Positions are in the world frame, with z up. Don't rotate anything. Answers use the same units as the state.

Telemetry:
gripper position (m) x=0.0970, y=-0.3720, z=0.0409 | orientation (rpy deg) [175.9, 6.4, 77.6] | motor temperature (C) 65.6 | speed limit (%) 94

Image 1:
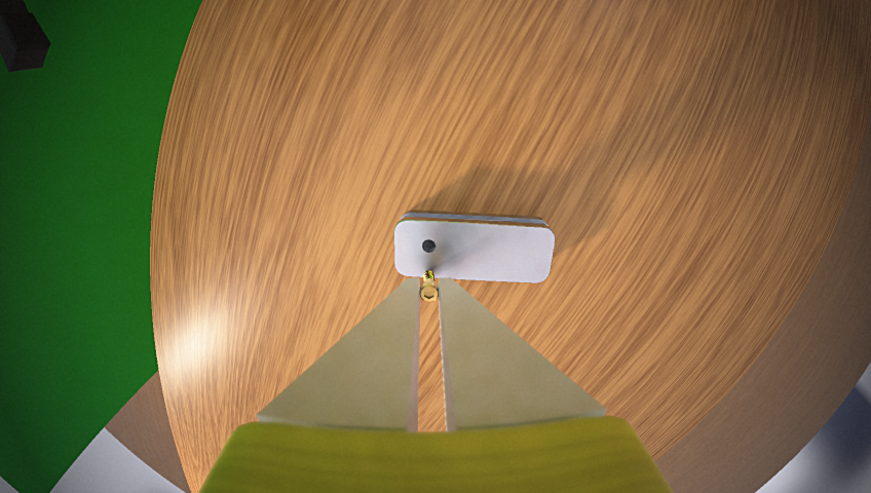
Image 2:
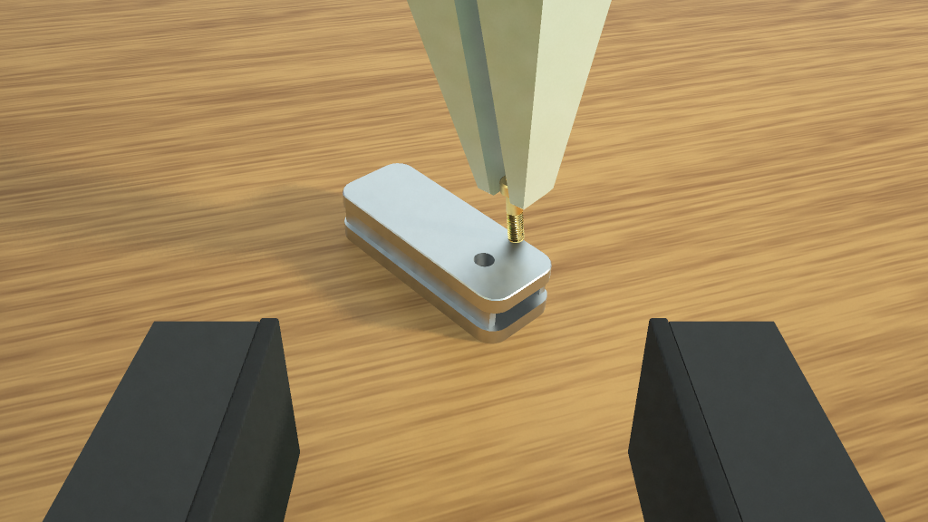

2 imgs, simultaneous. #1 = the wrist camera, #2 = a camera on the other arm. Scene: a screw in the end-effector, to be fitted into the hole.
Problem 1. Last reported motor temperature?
65.6 C
